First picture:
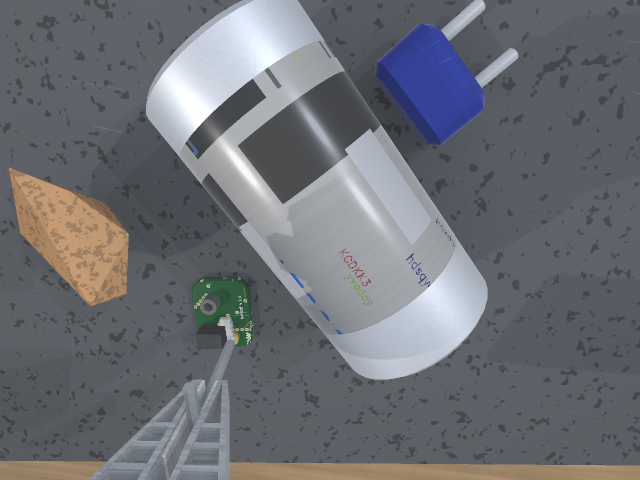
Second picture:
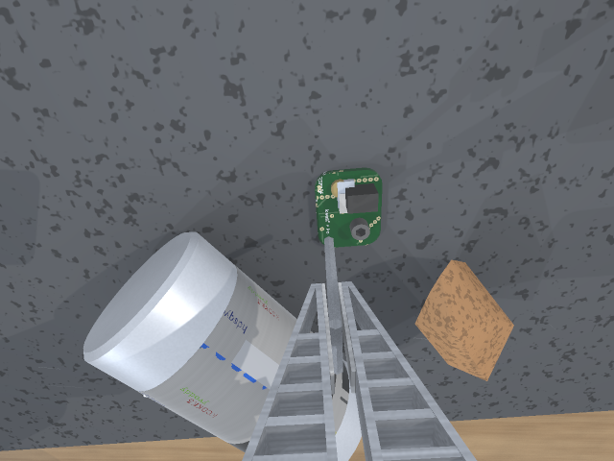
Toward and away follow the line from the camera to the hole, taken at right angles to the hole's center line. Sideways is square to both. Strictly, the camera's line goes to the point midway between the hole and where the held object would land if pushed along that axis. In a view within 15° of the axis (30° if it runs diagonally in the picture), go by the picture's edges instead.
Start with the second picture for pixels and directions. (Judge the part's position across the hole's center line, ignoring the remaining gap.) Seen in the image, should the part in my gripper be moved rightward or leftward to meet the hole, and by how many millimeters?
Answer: Rightward, 11.8 mm

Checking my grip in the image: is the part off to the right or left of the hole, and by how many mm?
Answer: Left, 11.8 mm

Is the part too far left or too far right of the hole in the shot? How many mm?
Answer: Left, 11.8 mm

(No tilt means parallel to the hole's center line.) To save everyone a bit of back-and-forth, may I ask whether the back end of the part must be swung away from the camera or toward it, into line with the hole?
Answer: Away

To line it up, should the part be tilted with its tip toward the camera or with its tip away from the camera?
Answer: Tilt it 2° with its tip toward the camera.

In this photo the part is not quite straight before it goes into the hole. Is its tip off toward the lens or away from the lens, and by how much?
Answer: Away from the lens, 2°

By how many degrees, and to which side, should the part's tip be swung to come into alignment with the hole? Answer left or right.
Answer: 2 degrees, left

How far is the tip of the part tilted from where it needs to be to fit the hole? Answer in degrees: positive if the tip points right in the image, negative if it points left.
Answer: +2°

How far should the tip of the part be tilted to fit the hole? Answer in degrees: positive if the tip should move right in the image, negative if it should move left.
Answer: -2°

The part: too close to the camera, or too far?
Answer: Too close

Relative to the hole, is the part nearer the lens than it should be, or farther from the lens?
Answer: Nearer

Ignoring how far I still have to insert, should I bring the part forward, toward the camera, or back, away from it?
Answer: I should bring it back.
